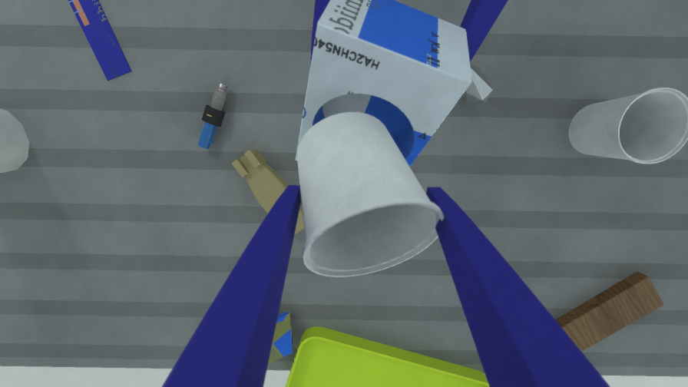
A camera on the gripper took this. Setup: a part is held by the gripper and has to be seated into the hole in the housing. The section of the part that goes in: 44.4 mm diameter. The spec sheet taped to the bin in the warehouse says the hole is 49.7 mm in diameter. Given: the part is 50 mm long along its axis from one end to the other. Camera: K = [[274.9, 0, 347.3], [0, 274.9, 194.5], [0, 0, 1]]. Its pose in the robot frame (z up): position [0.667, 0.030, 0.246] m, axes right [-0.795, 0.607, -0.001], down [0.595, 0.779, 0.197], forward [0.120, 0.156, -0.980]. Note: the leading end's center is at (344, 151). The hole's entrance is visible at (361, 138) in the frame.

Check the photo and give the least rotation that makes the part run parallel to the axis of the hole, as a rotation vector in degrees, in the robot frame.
[10, 15, -17]
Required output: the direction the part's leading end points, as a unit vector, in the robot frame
[-0.21, -0.66, -0.72]
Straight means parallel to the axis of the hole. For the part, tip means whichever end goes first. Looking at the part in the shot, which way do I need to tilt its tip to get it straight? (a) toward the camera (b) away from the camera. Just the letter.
a
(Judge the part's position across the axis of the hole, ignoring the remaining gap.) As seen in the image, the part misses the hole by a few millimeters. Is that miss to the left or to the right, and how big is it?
To the left, 6.6 mm
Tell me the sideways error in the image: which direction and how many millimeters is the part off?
Left, 6.6 mm
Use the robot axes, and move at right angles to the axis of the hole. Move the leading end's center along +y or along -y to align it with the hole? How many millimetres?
4.2 mm +y
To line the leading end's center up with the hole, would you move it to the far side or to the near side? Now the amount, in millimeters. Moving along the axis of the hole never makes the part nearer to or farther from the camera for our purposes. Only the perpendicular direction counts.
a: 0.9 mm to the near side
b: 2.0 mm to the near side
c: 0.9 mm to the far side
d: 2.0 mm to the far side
b
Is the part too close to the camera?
No.
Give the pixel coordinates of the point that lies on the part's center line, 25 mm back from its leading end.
(357, 193)
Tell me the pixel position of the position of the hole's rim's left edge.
(312, 125)
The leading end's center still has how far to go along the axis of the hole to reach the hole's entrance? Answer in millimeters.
9.4 mm
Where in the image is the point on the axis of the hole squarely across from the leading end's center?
(358, 152)
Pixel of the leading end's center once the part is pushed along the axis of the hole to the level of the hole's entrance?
(348, 138)
